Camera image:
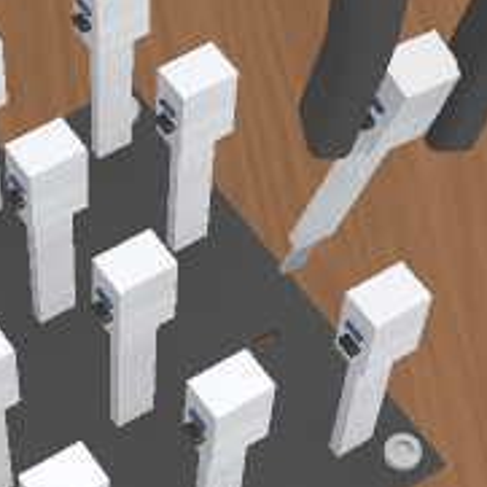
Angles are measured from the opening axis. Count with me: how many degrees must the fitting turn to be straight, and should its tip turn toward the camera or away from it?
3 degrees, toward the camera.
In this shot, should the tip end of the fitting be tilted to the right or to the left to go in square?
It should be tilted to the right.
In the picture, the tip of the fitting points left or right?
left
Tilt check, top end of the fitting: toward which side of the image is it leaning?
Right
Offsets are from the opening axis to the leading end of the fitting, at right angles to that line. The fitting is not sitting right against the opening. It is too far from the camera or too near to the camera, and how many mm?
Too near to the camera, by 2.8 mm.
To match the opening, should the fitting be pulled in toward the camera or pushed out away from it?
Pushed out
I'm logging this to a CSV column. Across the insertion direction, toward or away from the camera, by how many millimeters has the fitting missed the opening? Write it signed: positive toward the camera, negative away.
2.8
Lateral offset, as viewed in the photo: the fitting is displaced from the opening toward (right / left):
Right
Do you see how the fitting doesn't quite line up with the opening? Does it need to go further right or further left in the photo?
It needs to go further left.
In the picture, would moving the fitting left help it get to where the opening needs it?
Yes
